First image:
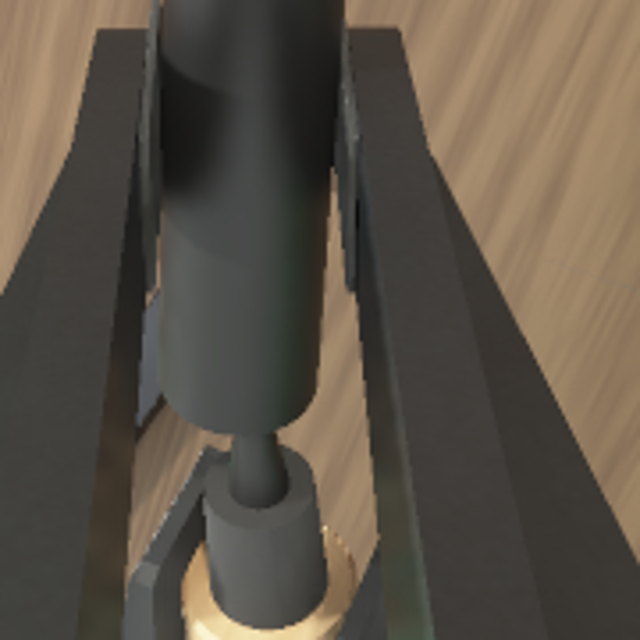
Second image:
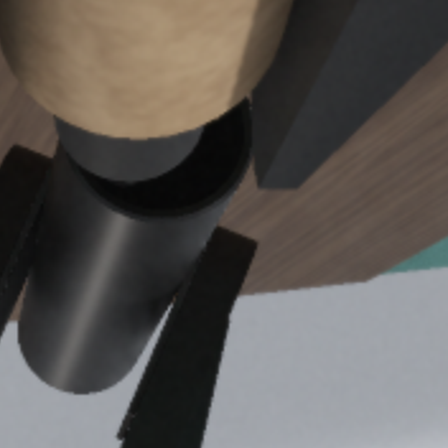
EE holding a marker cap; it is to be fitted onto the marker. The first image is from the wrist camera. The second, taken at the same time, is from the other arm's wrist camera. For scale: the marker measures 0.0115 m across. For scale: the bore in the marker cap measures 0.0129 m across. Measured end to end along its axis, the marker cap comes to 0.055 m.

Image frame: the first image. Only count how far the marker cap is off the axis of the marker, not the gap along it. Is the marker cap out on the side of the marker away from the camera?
Yes

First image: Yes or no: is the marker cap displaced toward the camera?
No

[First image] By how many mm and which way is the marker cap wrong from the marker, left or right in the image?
1.0 mm left

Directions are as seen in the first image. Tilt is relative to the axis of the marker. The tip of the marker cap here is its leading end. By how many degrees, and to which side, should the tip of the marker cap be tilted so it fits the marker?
6° to the right
